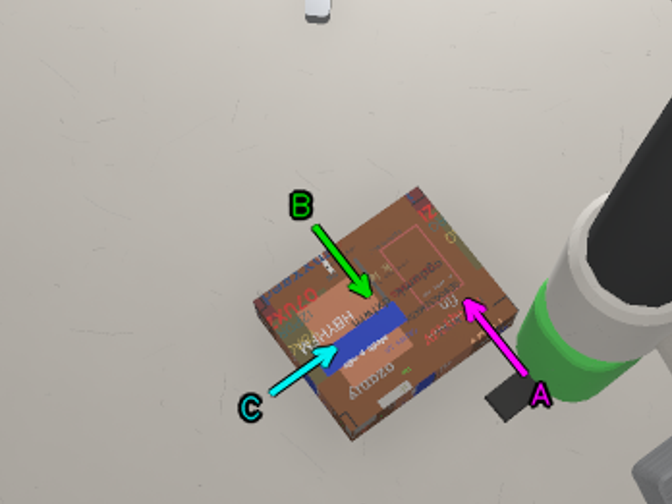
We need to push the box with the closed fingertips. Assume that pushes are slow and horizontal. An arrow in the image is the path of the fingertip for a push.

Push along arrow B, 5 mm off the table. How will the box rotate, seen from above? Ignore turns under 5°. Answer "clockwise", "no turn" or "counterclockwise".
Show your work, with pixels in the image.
The push goes from (315, 227) to (367, 293).
In the image, it goes mostly down.
The center of mass is at (384, 313). Projected to the push's height, it's at (384, 318).
The push's line passes through the center of mass.
Pushing down, through the center of mass, slides it with almost no turn.
Answer: no turn
